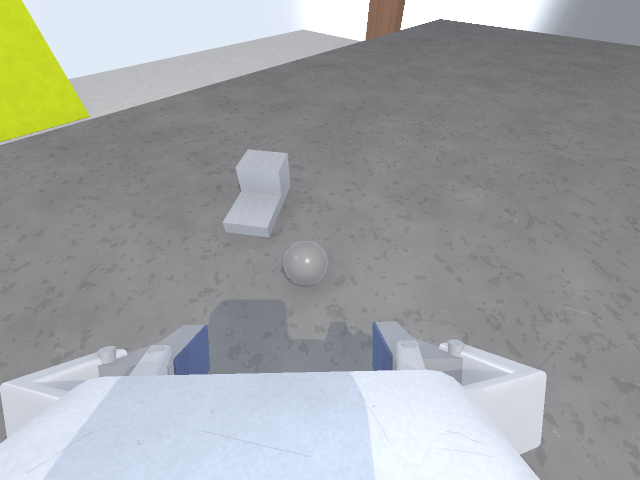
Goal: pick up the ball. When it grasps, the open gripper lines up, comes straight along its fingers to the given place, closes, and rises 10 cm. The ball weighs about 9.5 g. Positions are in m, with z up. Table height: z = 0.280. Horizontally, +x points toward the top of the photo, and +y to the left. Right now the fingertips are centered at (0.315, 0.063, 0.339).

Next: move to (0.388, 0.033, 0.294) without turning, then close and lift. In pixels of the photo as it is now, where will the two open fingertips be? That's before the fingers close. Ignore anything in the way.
(299, 270) and (393, 269)

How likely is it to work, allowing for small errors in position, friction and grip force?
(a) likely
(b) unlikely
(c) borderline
b
